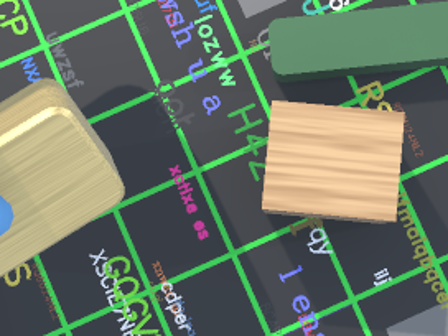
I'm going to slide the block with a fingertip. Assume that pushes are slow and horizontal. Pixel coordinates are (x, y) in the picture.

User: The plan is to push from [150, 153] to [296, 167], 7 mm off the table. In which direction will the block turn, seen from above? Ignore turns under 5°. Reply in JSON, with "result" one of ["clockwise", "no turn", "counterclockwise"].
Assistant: {"result": "no turn"}
